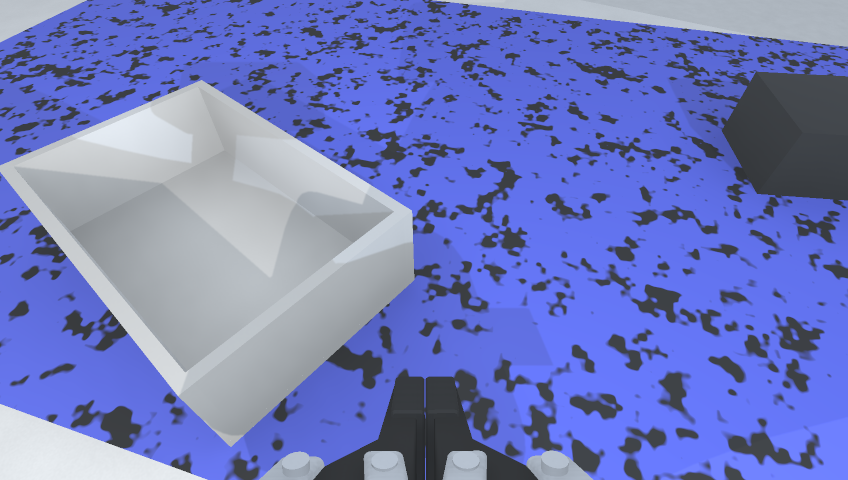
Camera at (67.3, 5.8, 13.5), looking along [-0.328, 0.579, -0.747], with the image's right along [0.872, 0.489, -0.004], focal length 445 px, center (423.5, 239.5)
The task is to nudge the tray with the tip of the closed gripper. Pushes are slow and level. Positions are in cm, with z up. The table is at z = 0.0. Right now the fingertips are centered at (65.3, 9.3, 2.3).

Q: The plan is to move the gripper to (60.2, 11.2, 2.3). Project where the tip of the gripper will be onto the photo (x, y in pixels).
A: (312, 284)

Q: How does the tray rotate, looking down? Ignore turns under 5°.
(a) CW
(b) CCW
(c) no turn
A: c

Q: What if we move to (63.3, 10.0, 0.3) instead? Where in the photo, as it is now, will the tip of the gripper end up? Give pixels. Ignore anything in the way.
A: (378, 392)

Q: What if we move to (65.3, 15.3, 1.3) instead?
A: (509, 277)

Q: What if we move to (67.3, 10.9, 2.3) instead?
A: (525, 402)
